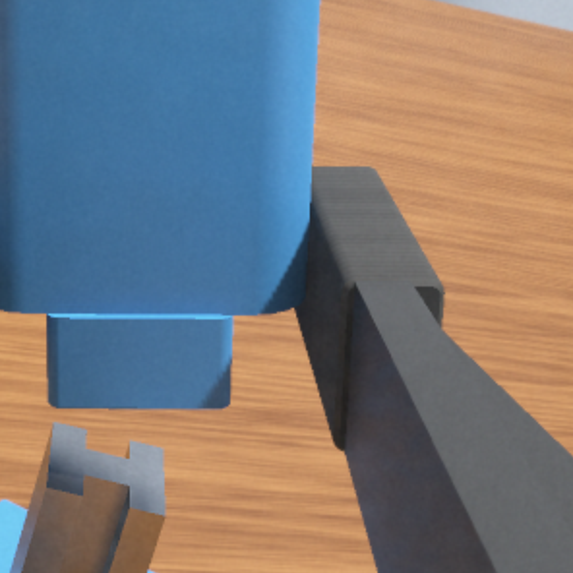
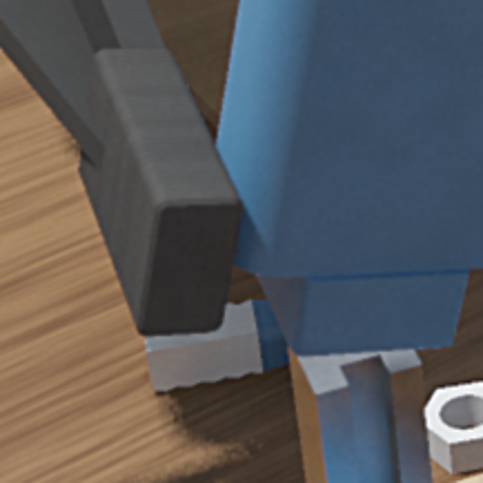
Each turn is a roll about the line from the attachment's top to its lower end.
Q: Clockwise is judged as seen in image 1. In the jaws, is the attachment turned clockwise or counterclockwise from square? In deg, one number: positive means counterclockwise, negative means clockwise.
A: 0
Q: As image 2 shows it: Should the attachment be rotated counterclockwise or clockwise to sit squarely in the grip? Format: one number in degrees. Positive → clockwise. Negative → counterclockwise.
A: 0
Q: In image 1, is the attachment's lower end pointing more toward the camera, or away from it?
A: away
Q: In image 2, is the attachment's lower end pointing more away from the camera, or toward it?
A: away
